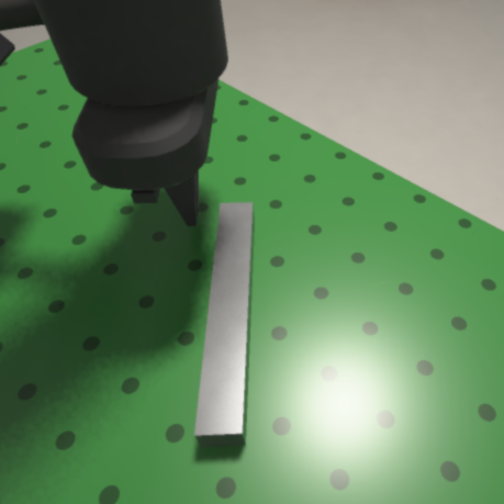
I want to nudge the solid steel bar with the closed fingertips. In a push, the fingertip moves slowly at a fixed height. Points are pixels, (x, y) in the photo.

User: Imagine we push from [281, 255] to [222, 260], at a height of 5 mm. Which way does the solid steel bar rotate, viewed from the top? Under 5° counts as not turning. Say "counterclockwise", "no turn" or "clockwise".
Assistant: counterclockwise

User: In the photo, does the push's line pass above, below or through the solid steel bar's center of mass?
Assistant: Above it

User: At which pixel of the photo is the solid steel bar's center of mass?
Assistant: [231, 305]

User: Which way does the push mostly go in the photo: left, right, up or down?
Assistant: left
